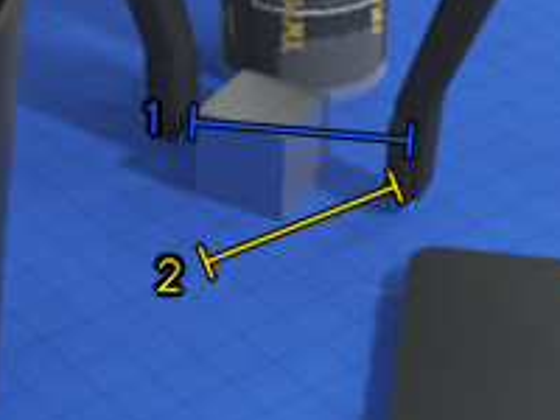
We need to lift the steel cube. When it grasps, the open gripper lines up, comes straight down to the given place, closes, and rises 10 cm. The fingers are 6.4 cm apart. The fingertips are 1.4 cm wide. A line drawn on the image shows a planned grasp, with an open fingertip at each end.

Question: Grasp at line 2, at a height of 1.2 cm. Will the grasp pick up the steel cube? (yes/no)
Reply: no
